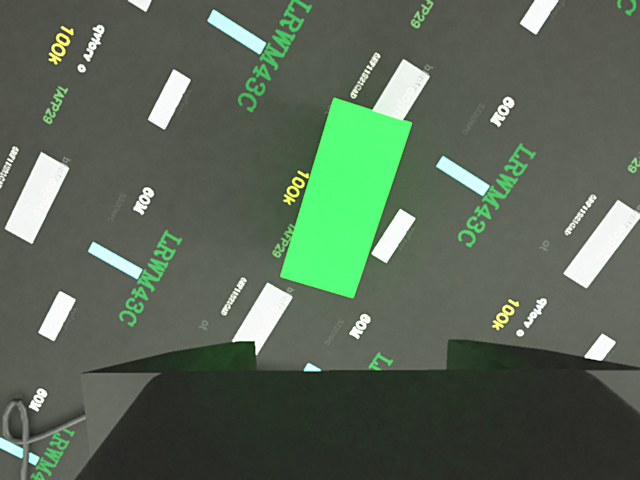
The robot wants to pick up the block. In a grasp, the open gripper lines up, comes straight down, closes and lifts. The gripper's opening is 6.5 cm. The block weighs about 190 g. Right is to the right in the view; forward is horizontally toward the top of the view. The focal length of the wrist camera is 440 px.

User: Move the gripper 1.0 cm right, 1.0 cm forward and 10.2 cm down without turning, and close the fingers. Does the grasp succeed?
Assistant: No.

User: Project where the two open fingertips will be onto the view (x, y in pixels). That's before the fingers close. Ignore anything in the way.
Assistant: (298, 260) and (414, 260)

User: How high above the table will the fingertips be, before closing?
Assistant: 3.7 cm

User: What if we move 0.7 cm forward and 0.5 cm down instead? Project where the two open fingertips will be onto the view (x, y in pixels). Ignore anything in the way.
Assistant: (257, 333) and (444, 332)

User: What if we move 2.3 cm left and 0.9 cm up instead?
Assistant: (181, 372) and (384, 371)
